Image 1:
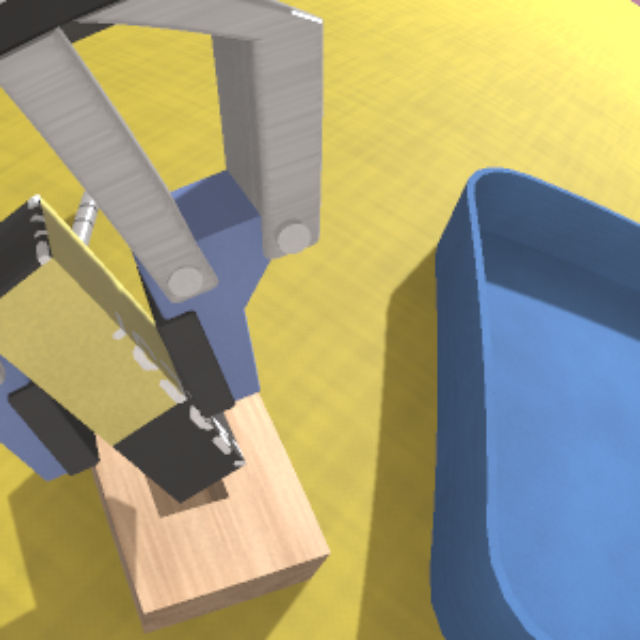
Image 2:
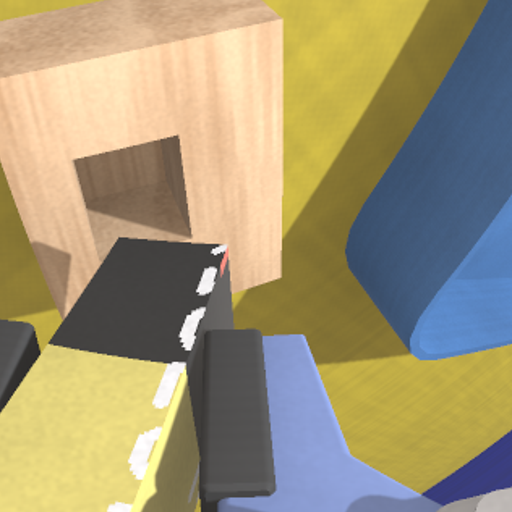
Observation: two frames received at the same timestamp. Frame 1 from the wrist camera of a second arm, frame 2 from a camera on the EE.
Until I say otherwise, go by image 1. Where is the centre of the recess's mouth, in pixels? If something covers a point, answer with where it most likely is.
[178, 464]
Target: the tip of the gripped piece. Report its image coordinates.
[199, 446]
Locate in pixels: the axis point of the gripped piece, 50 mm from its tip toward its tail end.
[25, 275]
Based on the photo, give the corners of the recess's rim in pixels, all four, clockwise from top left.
[129, 432], [195, 414], [229, 497], [159, 518]
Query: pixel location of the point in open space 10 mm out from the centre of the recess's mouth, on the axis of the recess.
[180, 440]
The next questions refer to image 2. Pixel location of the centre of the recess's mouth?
[136, 203]
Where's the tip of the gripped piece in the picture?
[181, 299]
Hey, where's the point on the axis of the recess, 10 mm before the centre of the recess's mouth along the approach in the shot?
[153, 250]
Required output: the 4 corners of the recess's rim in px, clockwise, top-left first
[70, 160], [178, 134], [192, 238], [99, 262]
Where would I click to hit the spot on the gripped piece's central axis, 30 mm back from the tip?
[105, 474]
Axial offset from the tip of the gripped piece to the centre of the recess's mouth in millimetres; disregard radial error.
15.7 mm
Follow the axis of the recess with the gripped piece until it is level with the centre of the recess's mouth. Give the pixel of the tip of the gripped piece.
[151, 224]
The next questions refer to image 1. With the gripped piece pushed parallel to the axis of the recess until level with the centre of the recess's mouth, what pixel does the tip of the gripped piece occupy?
[193, 482]
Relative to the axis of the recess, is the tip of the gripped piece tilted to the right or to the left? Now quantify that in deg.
Right, 33 deg
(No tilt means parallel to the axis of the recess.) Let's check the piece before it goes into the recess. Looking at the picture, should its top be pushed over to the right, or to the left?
Right
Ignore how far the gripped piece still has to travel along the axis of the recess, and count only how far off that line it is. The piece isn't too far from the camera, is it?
No, it isn't.
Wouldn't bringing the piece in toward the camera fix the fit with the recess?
No
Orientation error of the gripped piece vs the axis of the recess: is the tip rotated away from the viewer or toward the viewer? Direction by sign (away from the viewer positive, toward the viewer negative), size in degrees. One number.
-1
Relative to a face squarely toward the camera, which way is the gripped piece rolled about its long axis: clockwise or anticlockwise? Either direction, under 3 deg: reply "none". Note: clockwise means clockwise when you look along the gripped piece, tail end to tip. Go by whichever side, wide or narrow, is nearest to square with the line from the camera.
Clockwise
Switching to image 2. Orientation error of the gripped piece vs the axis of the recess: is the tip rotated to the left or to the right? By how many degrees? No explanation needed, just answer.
Right, 27 deg
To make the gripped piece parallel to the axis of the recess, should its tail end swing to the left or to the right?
Right
